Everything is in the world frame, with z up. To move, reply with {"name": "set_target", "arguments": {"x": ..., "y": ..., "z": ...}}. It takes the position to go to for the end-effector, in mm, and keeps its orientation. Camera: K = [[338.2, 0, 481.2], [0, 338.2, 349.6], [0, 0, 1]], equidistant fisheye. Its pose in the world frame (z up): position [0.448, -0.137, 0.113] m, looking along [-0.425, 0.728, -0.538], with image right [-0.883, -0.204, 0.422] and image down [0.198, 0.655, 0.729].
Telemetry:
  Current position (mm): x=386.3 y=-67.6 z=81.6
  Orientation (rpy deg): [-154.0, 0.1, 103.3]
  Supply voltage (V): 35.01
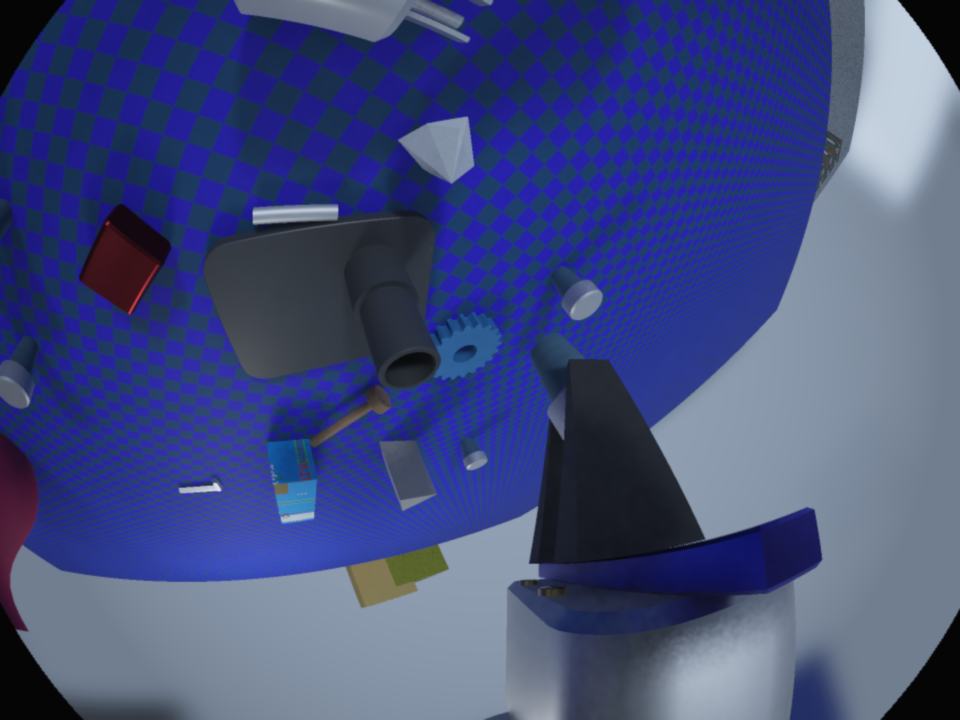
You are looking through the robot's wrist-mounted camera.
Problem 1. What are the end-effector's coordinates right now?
x=386.3 y=-67.6 z=81.6
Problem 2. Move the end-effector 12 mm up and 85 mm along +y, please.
{"name": "set_target", "arguments": {"x": 386.3, "y": 17.4, "z": 93.6}}
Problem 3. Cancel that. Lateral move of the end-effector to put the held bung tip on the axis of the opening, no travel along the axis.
{"name": "set_target", "arguments": {"x": 425.3, "y": -58.2, "z": 81.6}}
